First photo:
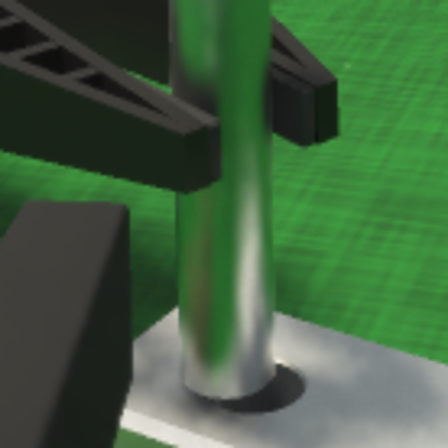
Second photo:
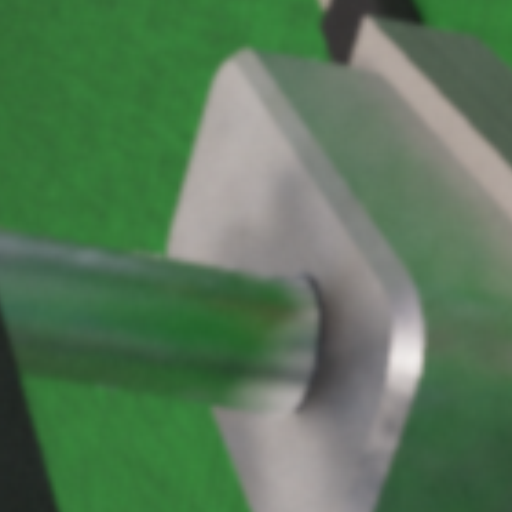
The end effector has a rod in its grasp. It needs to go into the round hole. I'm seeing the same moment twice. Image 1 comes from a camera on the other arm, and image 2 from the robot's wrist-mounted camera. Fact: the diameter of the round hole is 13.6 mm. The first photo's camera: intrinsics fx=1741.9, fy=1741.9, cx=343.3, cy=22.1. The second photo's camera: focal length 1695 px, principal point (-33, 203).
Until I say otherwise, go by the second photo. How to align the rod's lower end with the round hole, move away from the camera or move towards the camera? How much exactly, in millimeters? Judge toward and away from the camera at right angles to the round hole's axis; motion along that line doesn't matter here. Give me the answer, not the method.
4.1 mm away
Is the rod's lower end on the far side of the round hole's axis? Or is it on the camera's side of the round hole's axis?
camera's side
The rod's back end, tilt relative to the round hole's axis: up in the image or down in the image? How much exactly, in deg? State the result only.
1° up
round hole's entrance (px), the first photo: (255, 384)
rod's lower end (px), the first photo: (227, 371)
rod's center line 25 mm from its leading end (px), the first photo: (224, 216)
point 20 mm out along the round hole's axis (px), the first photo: (251, 260)
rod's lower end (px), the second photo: (291, 348)
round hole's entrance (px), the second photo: (295, 345)
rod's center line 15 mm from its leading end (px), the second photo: (139, 322)
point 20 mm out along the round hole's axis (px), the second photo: (97, 314)
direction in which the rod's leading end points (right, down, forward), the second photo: [0.98, 0.17, 0.12]
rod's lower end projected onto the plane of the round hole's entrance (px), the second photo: (309, 351)
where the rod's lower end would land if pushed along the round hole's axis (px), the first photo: (227, 381)
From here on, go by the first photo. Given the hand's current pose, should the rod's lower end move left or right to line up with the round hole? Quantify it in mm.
3.9 mm right
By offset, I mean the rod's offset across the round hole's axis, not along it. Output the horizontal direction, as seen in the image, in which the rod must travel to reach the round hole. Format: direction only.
right
